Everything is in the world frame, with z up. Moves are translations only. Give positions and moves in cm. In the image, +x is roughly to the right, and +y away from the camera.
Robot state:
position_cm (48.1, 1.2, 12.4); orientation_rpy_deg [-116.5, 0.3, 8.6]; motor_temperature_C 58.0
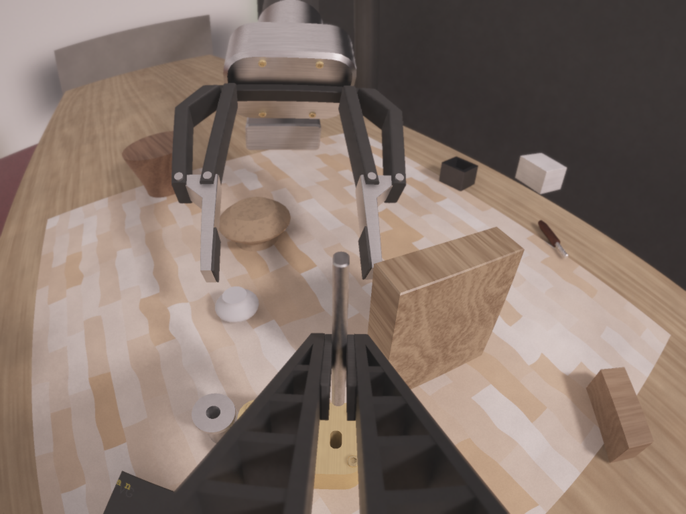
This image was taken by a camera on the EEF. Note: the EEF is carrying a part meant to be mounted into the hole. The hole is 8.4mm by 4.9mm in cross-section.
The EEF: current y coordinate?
1.2 cm
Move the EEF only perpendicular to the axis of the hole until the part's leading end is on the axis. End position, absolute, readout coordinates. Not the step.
(48.0, 1.2, 12.4)
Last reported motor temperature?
58.0 C
